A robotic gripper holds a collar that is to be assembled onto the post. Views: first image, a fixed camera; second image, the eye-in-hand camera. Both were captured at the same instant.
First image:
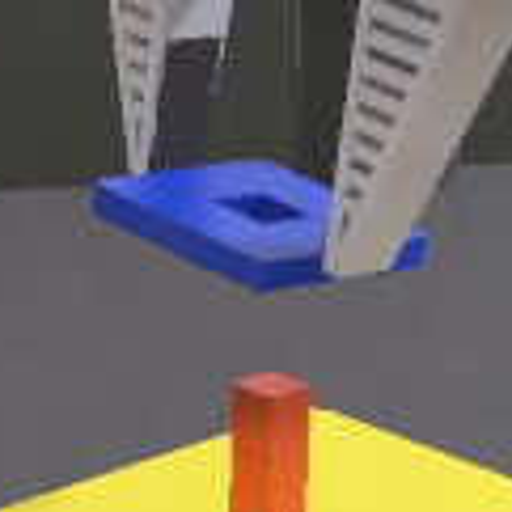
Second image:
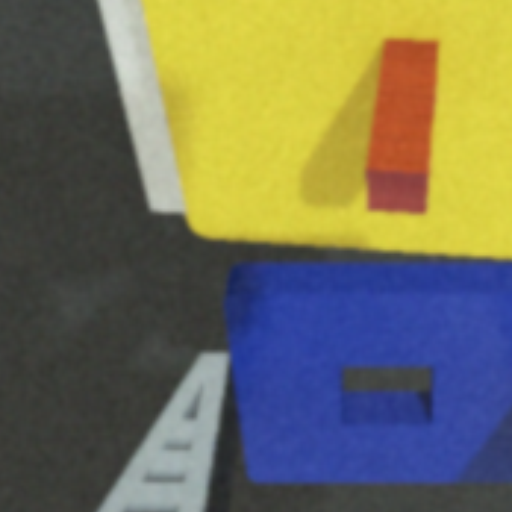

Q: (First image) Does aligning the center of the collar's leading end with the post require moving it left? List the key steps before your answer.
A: Leading end at x=256, y=240, post at x=272, y=384
Gap along the axis ≈ 25.5 mm
Pushed straight on, it lands at x=252, y=393
Its miss has a component of 19.8 px left
Scale that way ≈ 6.13 px/mm
Offset = 19.8 / 6.13 = 3.2 mm
Answer: No
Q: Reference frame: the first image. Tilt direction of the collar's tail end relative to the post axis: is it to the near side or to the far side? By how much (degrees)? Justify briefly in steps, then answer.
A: If it were straight, the collar would be seen about 72° from end-on
It's seen about 73° from end-on
Its tail end leans 73 - 72 = 1° to the far side, so its leading end points to the near side
Answer: 1° to the far side
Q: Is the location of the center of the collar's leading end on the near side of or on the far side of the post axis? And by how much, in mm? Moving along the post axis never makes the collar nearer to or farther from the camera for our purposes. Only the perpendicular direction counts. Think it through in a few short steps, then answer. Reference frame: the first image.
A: The first image: leading end at x=256, y=240, post at x=272, y=384
The second image: leading end at x=386, y=363, post at x=396, y=192
Let g be the gap along the axis, d the offset away from the first image's camera, and s the offset to the right in the first image
s ≈ -3.2 mm
In the first image it looks 22.5 mm out along the axis: 0.94 g + 0.34 d = 22.5
In the second image it looks 1.3 mm across the axis (right is positive): -0.75 d + 0.66 s = 1.3
Solving: g = 25.6 mm, d = -4.5 mm
Answer: 4.5 mm to the near side
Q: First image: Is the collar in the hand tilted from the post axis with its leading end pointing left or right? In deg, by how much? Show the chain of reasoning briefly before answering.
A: Leading end at x=256, y=240
10 mm back along its center line: x=267, y=178
If it were straight, that would be at x=258, y=177
The difference has a component of 8.3 px right
At about 6.35 px/mm, that's 8.3 / 6.35 = 1.3 mm
Its tail end leans asin(1.3 / 10) = 7° that way, so its leading end points left
Answer: 7° left
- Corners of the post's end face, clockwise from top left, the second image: x=365, y=169, x=428, y=172, x=427, y=215, x=366, y=211
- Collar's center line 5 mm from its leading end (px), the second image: x=386, y=395
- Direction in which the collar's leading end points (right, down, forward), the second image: [0.00, -0.59, 0.81]
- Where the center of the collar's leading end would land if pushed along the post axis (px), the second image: x=402, y=217
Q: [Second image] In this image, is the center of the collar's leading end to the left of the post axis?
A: No
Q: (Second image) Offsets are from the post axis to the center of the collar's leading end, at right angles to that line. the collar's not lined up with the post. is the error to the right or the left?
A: to the right
